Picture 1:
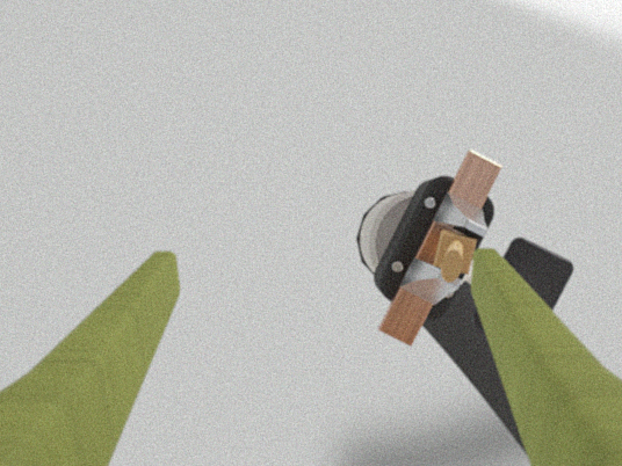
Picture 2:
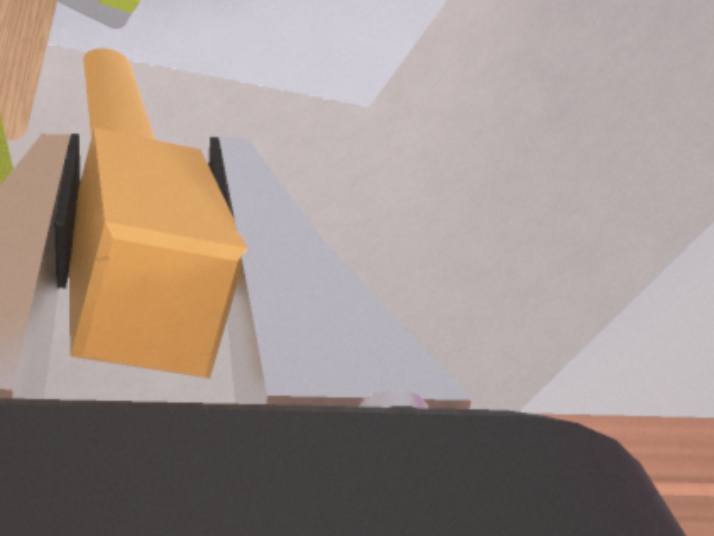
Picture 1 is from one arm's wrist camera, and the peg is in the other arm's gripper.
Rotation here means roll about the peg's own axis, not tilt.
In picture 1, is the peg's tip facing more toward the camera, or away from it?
Toward

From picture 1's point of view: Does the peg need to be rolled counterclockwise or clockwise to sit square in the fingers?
Clockwise
